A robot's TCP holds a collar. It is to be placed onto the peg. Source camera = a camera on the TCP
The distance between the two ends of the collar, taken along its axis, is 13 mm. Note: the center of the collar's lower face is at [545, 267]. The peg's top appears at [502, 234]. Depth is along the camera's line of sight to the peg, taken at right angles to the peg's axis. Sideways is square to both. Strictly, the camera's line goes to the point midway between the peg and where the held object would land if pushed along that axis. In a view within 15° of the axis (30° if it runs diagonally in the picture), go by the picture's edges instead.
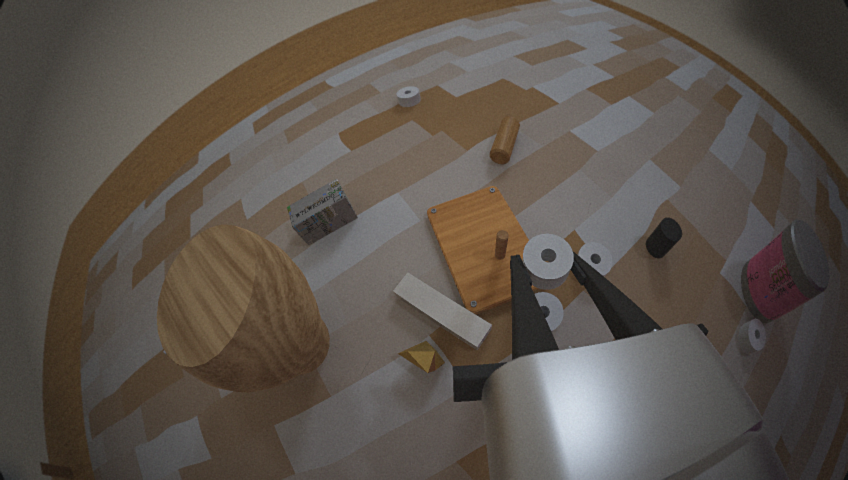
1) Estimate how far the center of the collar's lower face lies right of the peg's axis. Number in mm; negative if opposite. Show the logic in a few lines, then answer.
Leading end at [545, 267], peg at [502, 234]
Gap along the axis ≈ 12.0 mm
Pushed straight on, it lands at [541, 276]
Its miss has a component of 48.5 px right
Scale that way ≈ 1.66 px/mm
Offset = 48.5 / 1.66 = 29.2 mm
Final answer: 29.2
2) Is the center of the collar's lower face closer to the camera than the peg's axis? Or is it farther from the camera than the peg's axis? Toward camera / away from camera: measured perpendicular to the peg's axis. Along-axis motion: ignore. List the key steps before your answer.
Leading end at [545, 267], peg at [502, 234]
Gap along the axis ≈ 12.0 mm
Pushed straight on, it lands at [541, 276]
Its miss has a component of 29.8 px closer to the camera
Scale that way ≈ 1.49 px/mm
Offset = 29.8 / 1.49 = 20.0 mm
Final answer: Closer
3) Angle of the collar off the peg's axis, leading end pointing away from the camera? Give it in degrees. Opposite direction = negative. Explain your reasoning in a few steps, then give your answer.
If it were straight, the collar would be seen about 28° from end-on
It's seen about 28° from end-on
Its top leans 28 - 28 = 0°
Final answer: 0
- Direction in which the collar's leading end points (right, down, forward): [0.23, 0.54, 0.81]
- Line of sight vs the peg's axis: 32°
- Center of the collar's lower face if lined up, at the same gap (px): [504, 224]
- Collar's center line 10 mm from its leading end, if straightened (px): [549, 259]
